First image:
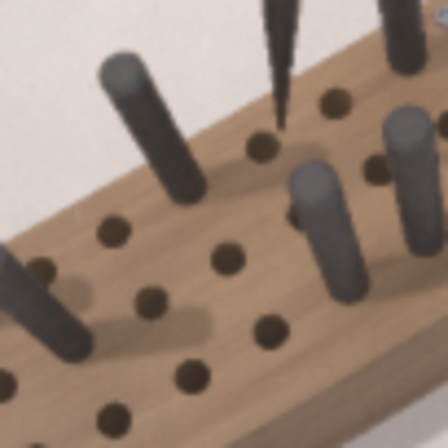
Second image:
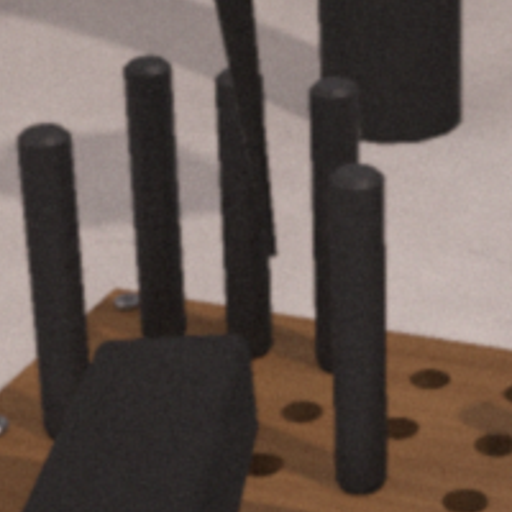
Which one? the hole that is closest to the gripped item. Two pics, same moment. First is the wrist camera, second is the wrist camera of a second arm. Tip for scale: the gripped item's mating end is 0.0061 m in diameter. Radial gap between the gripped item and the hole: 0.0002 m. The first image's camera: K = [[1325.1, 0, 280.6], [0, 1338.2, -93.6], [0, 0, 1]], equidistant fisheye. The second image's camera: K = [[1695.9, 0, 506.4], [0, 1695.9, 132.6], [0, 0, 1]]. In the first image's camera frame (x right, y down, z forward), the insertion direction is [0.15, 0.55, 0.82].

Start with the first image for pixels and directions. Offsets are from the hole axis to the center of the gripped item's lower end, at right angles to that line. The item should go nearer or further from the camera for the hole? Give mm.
Nearer, 4 mm.
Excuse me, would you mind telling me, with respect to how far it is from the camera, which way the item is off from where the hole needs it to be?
Too far from the camera
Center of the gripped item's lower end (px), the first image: (281, 127)
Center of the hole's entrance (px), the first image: (304, 214)
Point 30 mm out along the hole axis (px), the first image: (278, 148)
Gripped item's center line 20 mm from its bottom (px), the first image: (281, 68)
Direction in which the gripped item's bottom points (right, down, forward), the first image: [0.00, 0.57, 0.82]
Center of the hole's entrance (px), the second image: (302, 411)
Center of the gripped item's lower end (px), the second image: (273, 256)
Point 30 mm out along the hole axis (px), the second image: (296, 234)
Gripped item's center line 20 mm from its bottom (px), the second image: (253, 125)
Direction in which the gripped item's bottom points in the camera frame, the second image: [0.11, 0.95, 0.28]
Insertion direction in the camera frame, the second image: [-0.02, 0.93, 0.37]
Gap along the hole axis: 28 mm
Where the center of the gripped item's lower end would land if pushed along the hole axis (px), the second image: (279, 422)
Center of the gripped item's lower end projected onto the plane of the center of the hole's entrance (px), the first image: (304, 191)
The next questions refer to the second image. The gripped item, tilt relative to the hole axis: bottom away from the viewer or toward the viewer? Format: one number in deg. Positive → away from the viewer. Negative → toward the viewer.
-6
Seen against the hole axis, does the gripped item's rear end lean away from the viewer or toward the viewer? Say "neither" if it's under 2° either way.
Away
